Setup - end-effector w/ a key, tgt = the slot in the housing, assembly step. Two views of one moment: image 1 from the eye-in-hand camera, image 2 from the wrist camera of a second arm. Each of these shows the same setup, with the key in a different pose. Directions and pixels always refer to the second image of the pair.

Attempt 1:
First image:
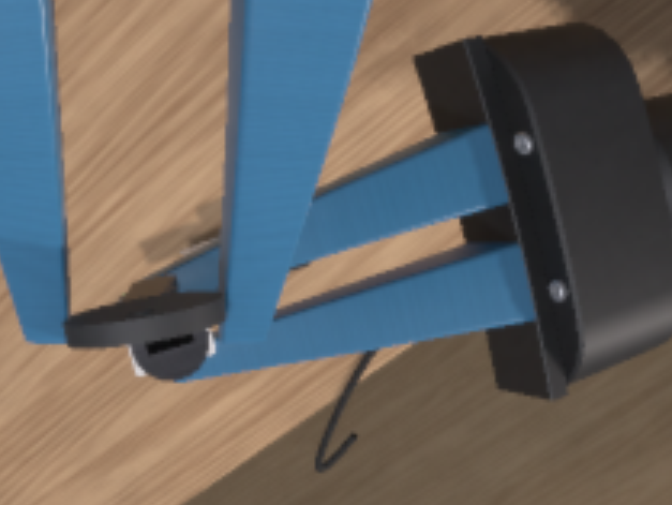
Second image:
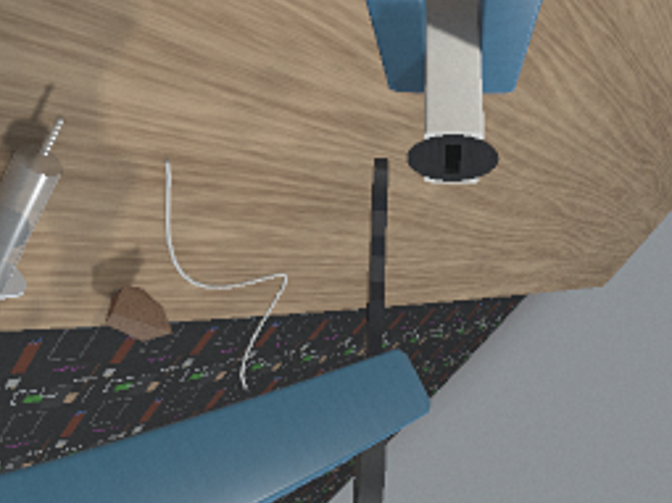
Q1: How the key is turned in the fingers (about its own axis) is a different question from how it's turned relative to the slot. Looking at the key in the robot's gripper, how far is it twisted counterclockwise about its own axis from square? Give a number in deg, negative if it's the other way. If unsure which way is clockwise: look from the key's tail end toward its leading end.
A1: +9.9
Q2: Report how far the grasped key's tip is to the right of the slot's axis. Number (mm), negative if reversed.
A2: -11.3
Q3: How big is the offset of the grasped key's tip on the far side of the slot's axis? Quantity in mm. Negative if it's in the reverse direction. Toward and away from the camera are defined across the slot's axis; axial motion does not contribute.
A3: -1.0

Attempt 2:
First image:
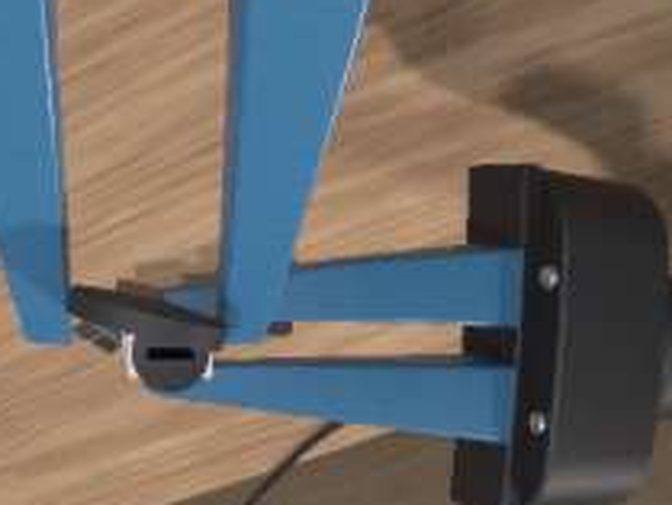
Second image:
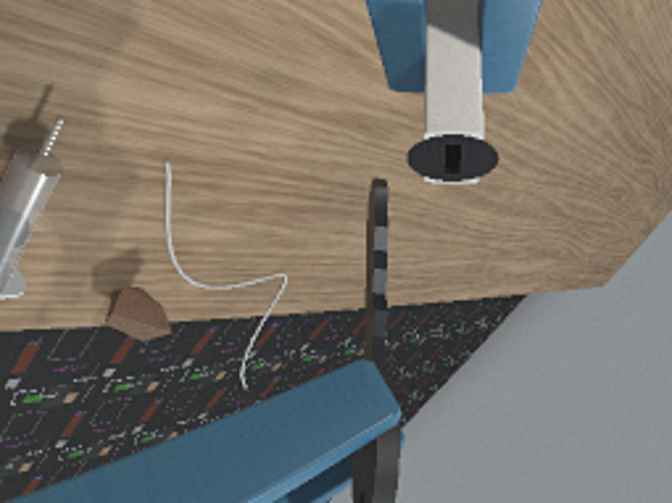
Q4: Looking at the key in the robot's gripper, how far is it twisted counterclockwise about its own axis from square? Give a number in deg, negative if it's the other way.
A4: -14.2
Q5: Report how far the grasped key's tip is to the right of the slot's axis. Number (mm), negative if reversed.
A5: -12.0
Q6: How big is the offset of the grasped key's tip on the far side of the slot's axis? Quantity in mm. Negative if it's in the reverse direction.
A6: +6.0

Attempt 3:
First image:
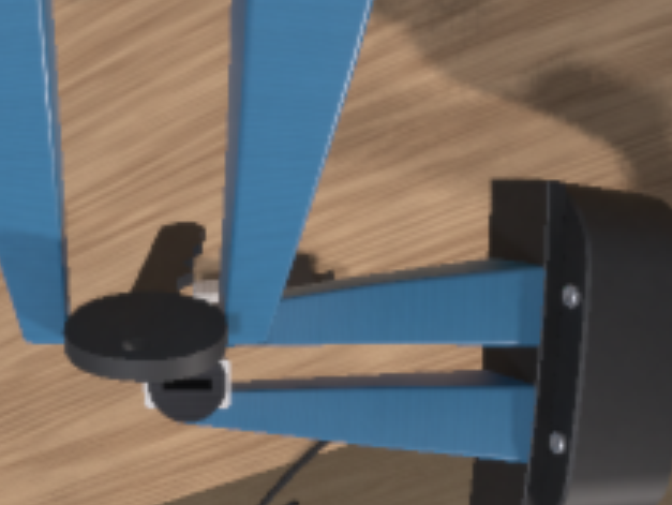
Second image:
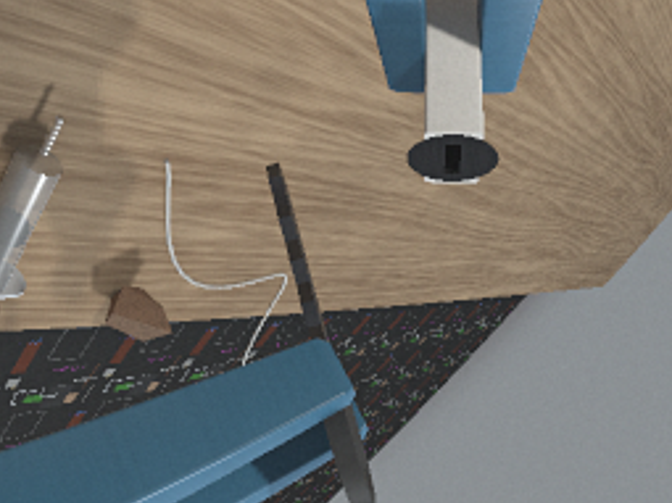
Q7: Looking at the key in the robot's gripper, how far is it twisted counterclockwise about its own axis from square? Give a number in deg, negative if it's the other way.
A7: +1.8
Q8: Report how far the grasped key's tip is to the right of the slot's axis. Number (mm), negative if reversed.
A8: -28.5
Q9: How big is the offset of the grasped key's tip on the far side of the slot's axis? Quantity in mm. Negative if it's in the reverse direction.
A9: +3.0

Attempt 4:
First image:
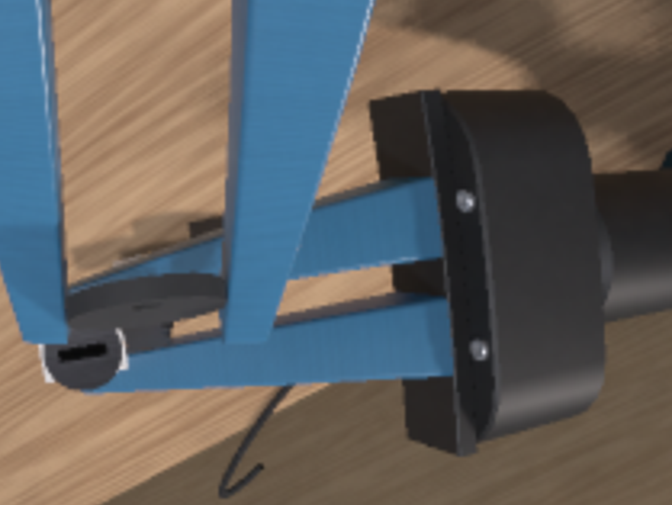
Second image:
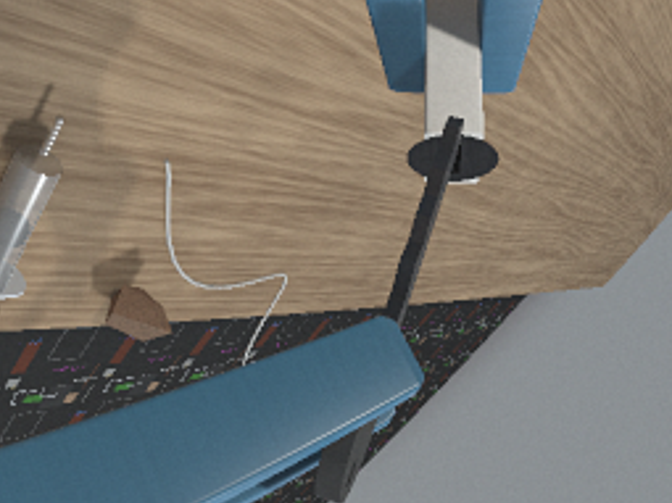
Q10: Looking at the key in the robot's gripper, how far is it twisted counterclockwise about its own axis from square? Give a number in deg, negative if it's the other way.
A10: +7.4
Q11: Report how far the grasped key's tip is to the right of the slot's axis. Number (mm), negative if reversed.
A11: +0.6
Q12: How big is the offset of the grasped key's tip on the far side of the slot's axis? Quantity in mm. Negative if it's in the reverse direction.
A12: -12.6

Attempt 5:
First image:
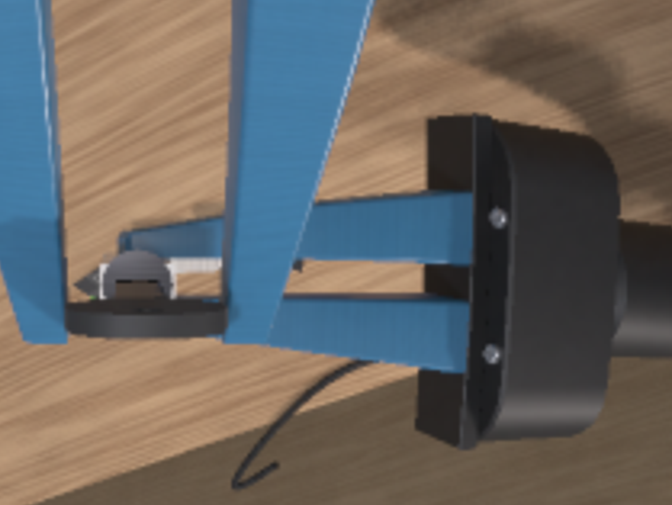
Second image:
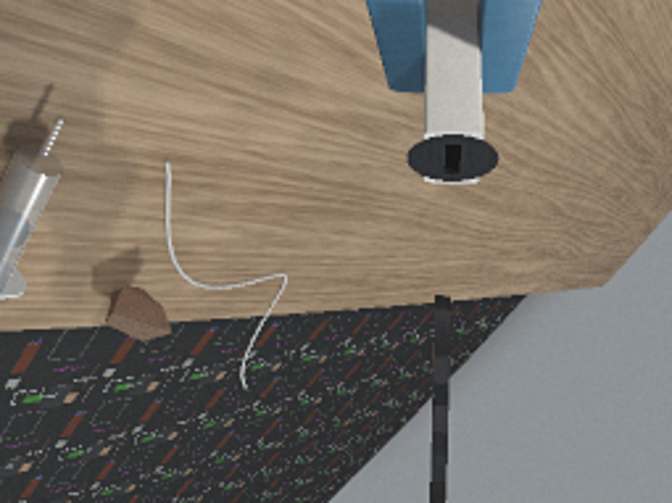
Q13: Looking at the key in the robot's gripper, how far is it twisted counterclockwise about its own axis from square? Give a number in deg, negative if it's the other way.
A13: 0.0
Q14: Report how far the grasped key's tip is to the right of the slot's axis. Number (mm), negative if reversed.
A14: -1.5

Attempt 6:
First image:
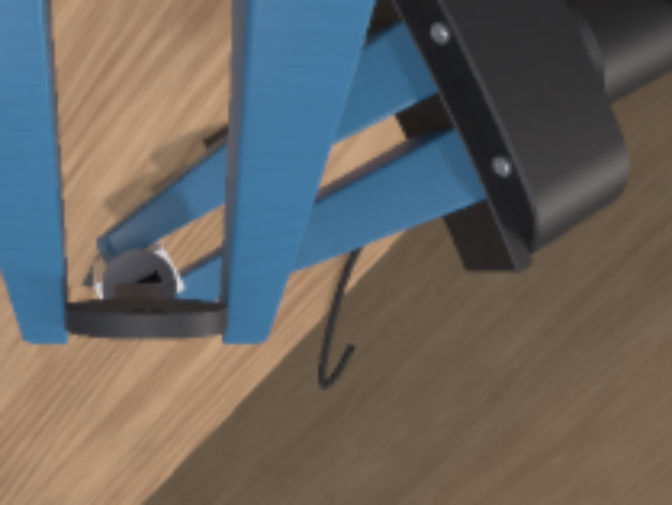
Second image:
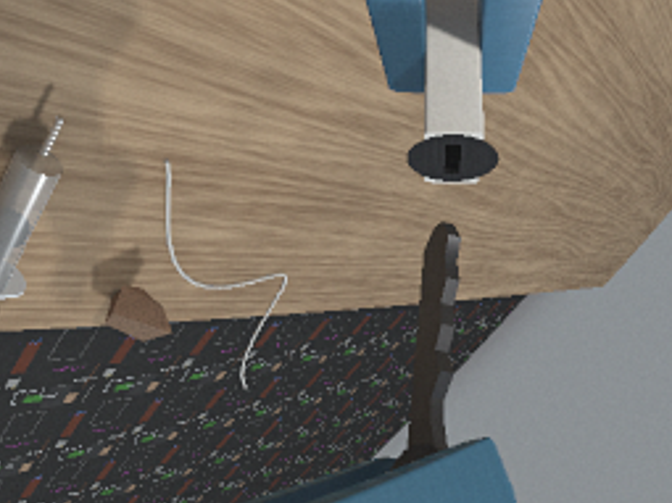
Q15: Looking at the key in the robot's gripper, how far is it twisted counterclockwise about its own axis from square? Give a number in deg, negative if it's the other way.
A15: 0.0
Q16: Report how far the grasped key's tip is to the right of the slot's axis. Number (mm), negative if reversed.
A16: -1.3
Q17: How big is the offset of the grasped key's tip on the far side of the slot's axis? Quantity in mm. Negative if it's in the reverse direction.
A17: 0.0
